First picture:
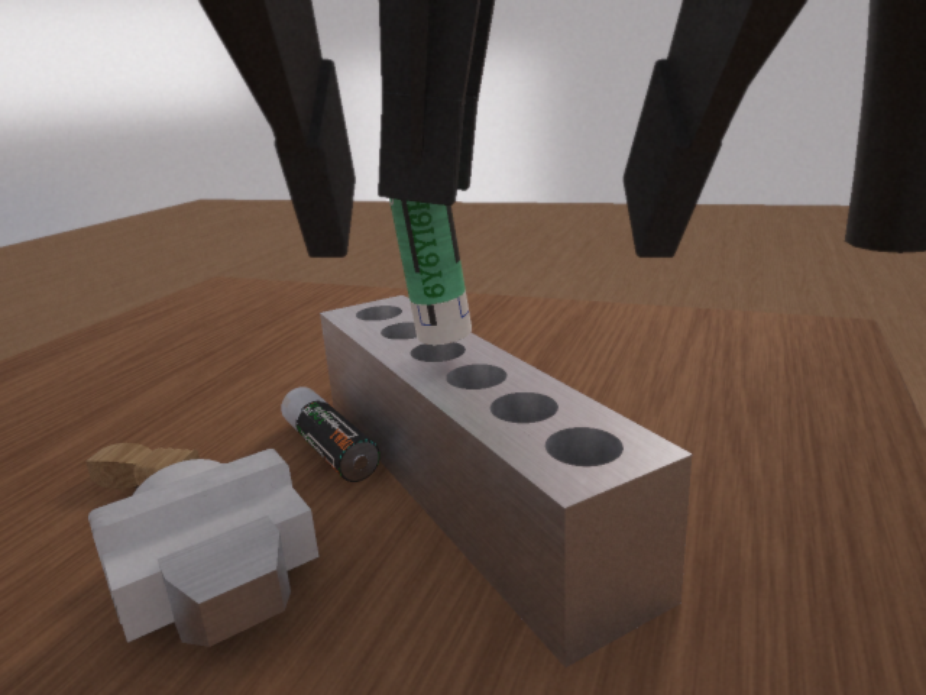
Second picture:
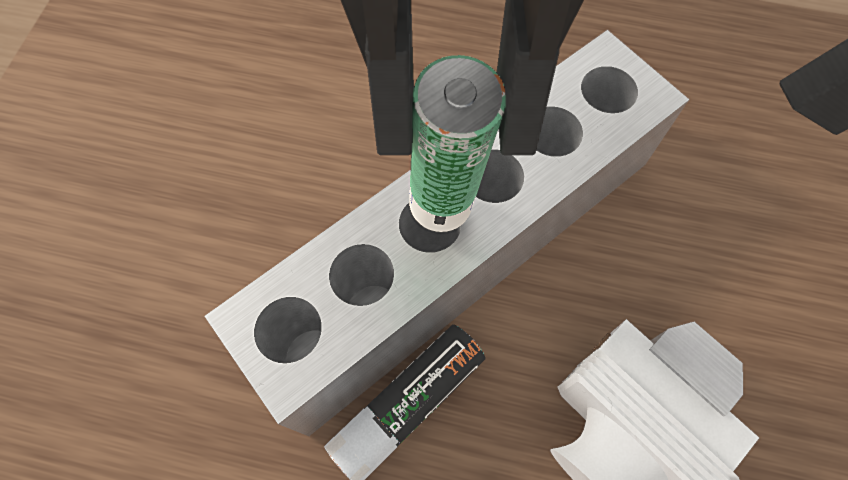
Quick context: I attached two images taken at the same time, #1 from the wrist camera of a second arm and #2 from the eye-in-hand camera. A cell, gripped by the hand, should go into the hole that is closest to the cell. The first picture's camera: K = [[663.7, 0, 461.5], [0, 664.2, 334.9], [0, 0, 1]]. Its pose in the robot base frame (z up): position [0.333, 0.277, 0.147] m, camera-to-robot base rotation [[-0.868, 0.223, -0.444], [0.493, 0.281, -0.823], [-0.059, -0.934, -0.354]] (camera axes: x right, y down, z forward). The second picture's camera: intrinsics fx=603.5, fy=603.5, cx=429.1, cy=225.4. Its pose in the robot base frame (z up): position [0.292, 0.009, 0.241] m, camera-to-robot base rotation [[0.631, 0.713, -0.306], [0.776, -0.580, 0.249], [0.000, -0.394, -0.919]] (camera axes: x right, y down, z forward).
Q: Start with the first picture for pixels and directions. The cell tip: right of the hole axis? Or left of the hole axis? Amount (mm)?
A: 3.1 mm right
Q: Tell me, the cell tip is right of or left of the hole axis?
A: right
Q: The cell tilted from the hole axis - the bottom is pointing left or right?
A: right
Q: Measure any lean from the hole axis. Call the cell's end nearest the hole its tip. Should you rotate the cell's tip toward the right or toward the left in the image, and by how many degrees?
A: Toward the left, 5.9°
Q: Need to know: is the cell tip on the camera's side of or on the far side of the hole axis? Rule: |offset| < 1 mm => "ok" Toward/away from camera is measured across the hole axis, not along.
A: camera's side
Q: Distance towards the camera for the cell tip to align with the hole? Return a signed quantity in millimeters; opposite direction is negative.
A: -4.4
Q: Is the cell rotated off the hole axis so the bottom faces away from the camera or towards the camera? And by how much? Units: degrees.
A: 1.2 degrees away
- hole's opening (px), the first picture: [437, 351]
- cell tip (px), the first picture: [444, 334]
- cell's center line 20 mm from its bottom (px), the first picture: [435, 284]
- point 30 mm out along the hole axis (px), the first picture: [432, 276]
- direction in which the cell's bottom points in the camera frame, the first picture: [0.16, 0.91, 0.38]
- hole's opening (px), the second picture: [430, 223]
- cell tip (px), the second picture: [440, 202]
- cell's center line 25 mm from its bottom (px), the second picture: [446, 173]
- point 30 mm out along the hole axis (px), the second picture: [430, 183]
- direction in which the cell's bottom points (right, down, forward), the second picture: [-0.04, 0.30, 0.95]
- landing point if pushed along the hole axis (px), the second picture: [440, 212]
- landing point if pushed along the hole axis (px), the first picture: [446, 354]
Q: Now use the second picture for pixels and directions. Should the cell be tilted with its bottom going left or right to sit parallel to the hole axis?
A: right
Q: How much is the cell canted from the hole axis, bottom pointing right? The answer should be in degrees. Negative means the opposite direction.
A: -2.6
